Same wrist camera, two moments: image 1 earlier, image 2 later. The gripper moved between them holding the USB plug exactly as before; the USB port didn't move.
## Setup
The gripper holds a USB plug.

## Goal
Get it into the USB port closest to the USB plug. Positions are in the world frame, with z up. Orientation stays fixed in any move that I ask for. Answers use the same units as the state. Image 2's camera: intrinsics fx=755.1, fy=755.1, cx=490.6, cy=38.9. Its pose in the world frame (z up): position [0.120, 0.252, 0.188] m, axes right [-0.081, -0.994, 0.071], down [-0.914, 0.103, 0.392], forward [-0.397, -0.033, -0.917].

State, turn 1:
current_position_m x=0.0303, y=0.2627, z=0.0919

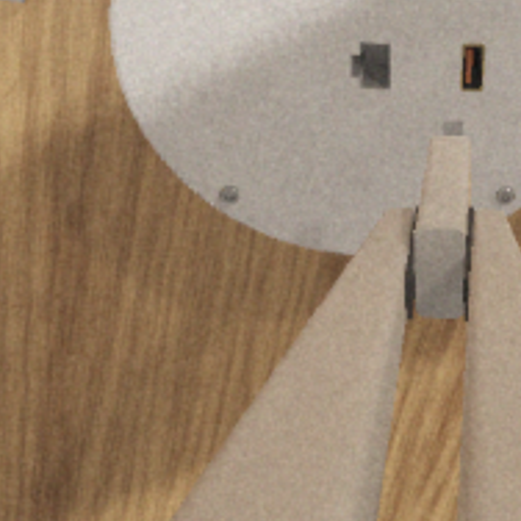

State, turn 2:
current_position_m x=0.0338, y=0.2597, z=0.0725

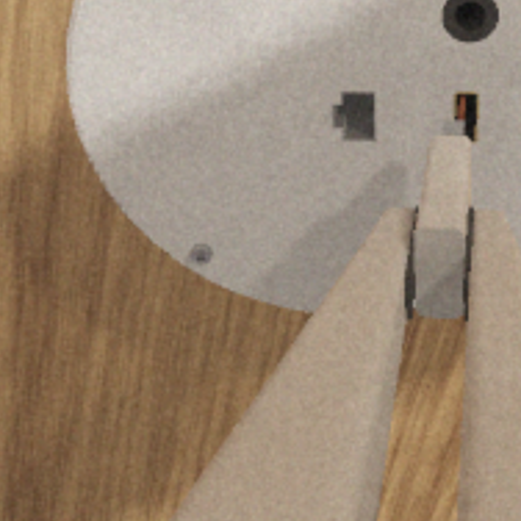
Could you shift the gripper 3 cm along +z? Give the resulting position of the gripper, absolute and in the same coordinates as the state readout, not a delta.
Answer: x=0.0338, y=0.2597, z=0.1025

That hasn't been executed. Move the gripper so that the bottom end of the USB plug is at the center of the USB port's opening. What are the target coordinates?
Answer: x=0.0336, y=0.2566, z=0.0611
